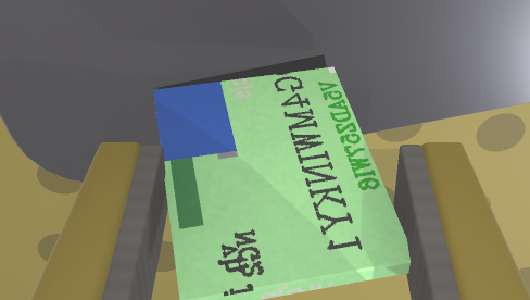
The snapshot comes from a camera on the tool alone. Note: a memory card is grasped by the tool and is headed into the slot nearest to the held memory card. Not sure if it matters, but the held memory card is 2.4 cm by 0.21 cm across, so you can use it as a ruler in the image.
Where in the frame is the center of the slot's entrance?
[239, 79]
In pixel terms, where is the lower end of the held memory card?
[245, 83]
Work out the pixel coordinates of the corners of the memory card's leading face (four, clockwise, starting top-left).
[153, 89], [333, 65], [332, 77], [154, 101]
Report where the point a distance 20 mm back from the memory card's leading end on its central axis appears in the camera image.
[276, 197]
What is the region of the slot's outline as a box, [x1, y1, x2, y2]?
[151, 54, 327, 103]
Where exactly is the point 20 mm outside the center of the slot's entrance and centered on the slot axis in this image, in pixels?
[242, 177]
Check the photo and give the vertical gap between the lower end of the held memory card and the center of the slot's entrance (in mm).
5.1
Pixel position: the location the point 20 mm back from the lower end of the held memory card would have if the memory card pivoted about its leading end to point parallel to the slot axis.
[249, 188]
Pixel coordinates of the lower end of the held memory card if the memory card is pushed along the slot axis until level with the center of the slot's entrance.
[244, 61]
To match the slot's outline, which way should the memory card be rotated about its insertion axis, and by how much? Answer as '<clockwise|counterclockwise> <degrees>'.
counterclockwise 11
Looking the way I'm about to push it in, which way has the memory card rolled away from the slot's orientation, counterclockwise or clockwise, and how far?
Clockwise, 11°.
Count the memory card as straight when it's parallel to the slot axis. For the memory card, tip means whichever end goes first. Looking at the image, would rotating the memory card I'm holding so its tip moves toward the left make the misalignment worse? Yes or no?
Yes
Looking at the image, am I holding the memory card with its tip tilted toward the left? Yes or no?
Yes
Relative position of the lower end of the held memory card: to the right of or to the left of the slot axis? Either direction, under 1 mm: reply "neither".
neither
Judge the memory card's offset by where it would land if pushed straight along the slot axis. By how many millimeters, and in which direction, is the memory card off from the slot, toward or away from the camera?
2.9 mm toward the camera
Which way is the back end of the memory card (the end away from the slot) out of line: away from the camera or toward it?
Away from the camera
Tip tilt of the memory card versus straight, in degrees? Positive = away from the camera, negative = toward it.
-5°
